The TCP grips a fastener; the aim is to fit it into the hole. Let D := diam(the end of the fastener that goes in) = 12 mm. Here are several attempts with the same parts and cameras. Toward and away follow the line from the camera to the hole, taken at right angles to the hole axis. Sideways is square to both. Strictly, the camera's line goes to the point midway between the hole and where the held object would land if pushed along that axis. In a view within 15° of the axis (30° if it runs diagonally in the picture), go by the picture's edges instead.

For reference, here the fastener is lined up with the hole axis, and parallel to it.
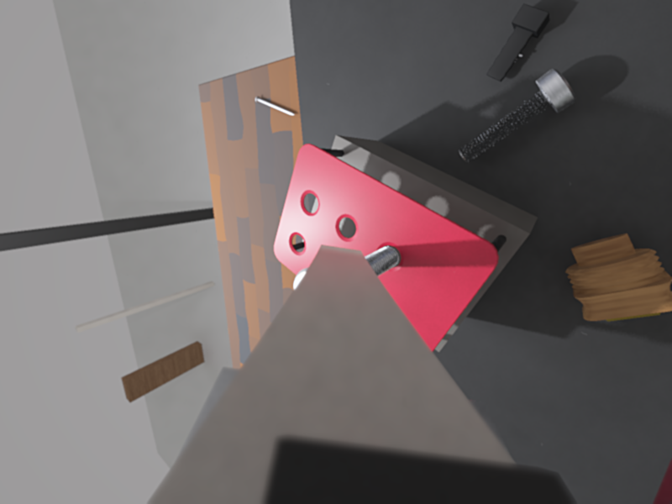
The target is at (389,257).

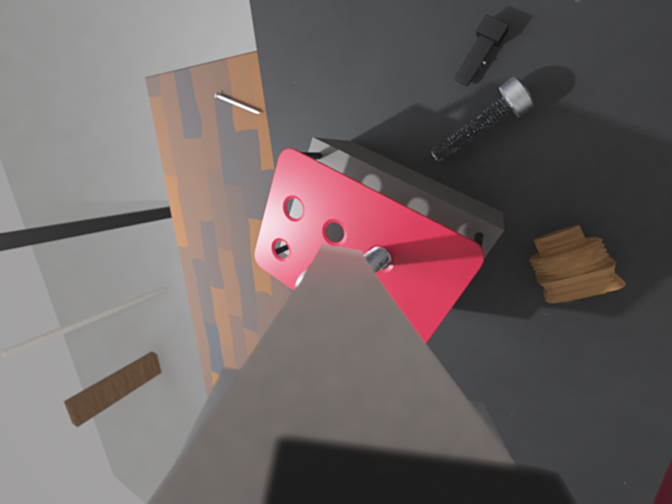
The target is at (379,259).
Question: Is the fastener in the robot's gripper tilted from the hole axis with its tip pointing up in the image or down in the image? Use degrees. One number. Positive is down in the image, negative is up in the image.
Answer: 3

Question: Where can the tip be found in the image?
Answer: (379,257)

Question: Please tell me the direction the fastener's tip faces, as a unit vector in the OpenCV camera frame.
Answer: [0.50, -0.23, 0.83]

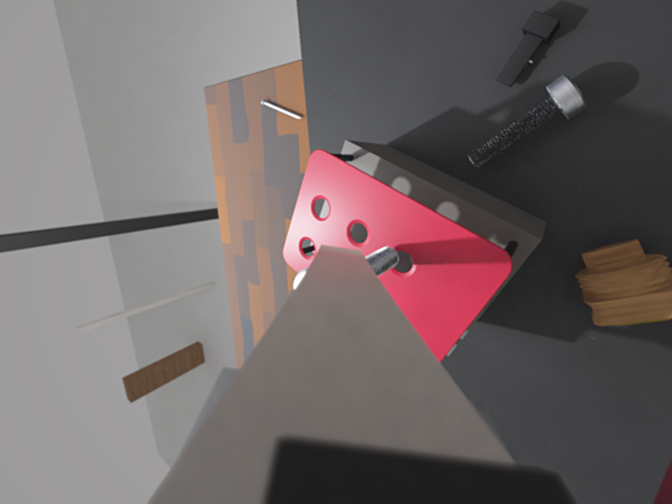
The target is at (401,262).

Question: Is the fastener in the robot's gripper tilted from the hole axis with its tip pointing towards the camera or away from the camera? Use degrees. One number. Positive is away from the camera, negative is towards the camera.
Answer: 0

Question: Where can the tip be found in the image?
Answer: (389,257)

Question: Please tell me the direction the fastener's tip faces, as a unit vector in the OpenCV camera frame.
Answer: [0.60, -0.23, 0.77]

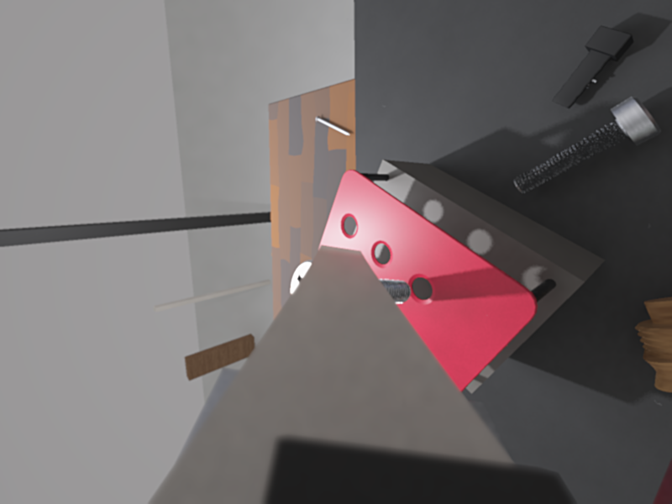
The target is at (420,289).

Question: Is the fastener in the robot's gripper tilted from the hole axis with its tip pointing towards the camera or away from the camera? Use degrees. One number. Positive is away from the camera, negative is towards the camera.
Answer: 7

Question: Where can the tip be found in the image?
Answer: (401,291)

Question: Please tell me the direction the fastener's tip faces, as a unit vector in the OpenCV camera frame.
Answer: [0.74, 0.11, 0.66]

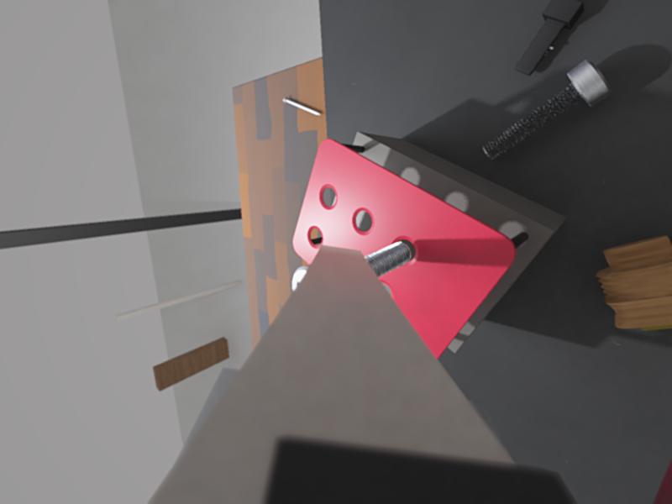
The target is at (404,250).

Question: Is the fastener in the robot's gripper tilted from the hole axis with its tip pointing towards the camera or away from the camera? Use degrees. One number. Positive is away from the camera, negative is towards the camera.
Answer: -5

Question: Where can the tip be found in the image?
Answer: (402,253)

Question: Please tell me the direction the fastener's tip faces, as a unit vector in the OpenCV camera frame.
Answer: [0.72, -0.26, 0.65]

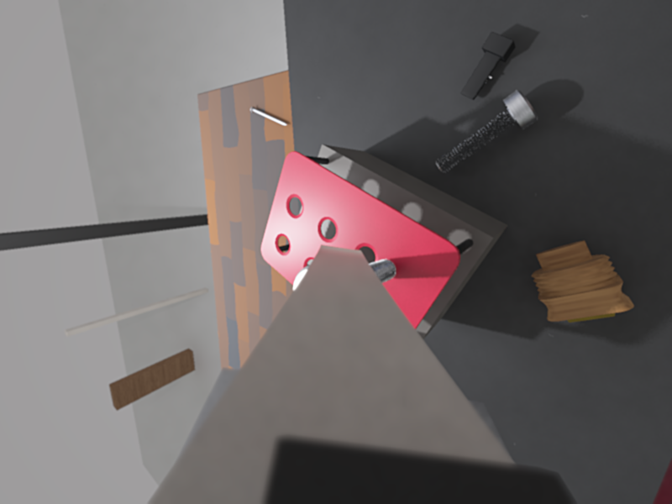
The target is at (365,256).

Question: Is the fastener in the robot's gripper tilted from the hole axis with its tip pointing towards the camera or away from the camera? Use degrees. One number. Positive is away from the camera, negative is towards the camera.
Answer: 3

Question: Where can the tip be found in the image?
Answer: (386,269)

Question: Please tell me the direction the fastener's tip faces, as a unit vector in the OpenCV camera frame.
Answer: [0.58, -0.11, 0.81]

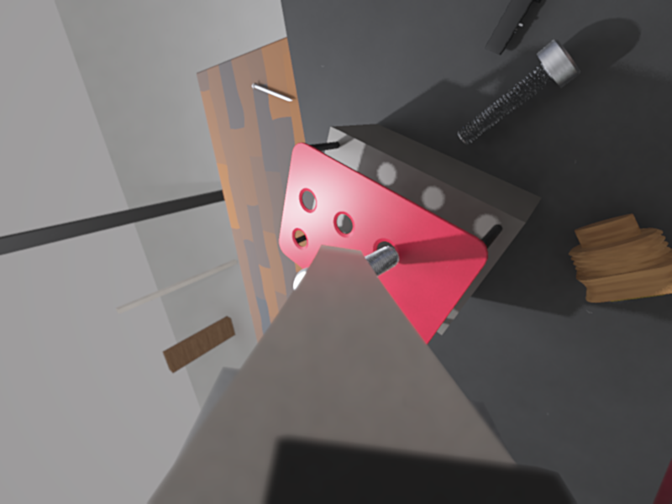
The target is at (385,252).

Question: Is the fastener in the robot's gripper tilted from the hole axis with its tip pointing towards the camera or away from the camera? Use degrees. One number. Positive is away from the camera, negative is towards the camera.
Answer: 7

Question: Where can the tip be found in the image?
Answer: (389,257)

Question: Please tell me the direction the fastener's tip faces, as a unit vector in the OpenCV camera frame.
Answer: [0.60, -0.23, 0.77]

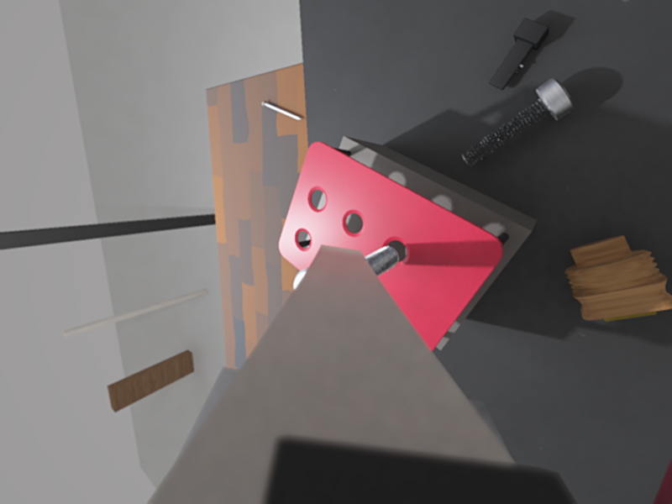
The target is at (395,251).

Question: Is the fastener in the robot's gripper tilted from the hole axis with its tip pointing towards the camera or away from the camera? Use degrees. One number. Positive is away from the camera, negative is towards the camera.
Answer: -2

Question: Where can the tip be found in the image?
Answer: (389,257)

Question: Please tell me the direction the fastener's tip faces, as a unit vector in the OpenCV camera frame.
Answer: [0.60, -0.23, 0.77]
